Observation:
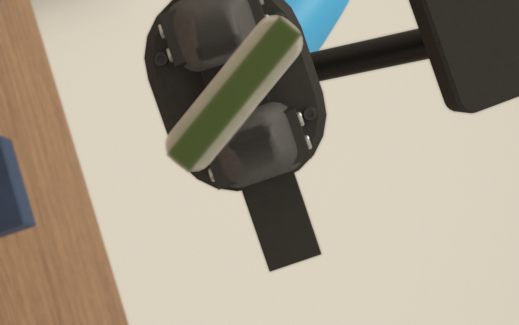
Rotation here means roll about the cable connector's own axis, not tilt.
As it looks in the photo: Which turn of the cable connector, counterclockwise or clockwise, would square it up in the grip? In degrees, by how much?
clockwise, 32°
